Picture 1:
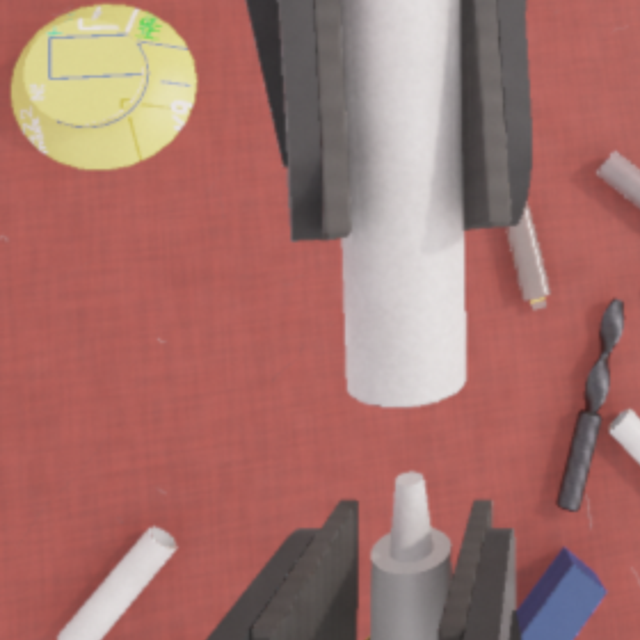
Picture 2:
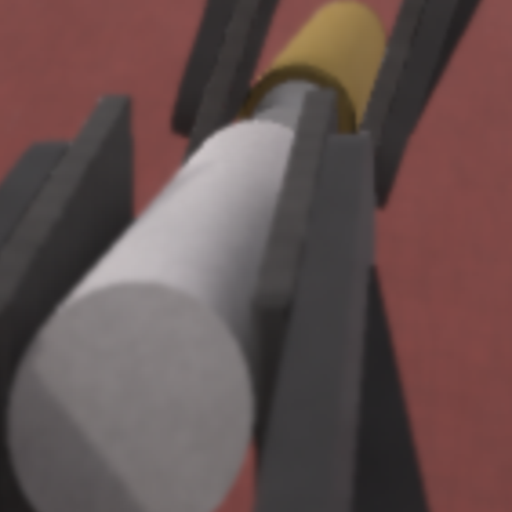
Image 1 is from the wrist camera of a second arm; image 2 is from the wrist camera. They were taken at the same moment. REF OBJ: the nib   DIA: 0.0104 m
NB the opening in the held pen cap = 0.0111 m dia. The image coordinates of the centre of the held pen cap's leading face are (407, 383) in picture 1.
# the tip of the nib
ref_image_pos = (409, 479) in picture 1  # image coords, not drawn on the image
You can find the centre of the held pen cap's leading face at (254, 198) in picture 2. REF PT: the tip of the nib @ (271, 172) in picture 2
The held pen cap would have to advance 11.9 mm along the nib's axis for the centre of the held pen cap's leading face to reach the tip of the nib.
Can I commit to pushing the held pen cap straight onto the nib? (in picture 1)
Yes. It's lined up and straight, so guide it straight on.

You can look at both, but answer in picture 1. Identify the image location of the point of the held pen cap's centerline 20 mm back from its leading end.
(403, 213)

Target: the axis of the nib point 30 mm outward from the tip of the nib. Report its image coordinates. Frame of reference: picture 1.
(403, 229)

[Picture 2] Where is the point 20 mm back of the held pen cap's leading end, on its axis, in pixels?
(216, 264)

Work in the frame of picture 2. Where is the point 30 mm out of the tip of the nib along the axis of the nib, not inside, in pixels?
(220, 261)

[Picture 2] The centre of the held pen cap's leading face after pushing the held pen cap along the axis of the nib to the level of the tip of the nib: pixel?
(271, 168)

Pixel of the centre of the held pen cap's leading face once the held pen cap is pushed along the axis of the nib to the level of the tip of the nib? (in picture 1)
(409, 480)
